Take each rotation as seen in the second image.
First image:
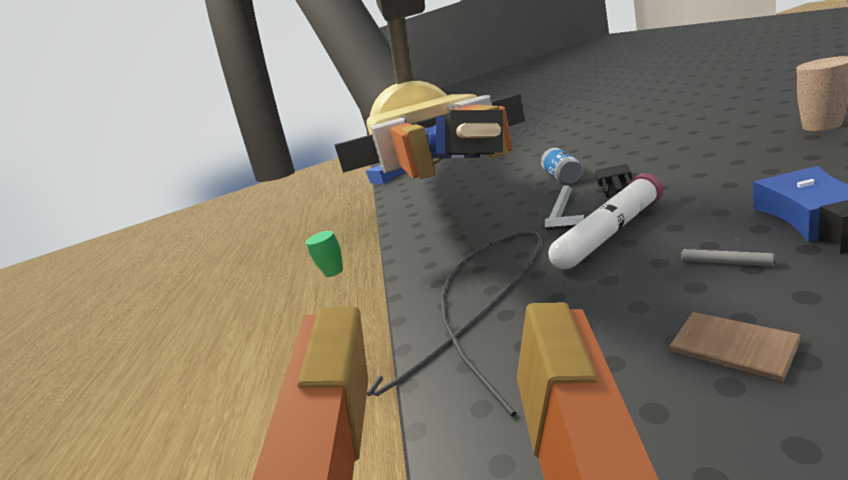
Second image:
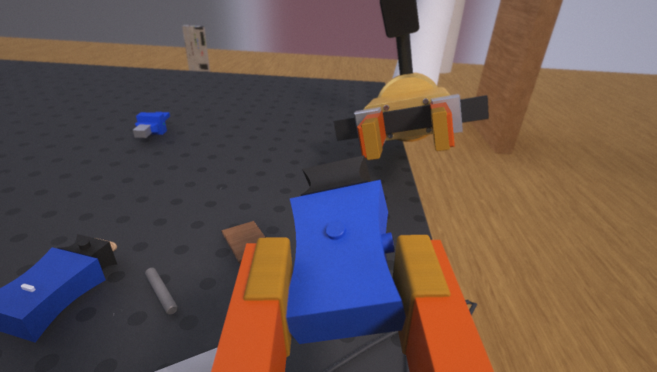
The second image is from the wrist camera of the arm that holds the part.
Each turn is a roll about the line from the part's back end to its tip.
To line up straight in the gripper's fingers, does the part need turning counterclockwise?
No
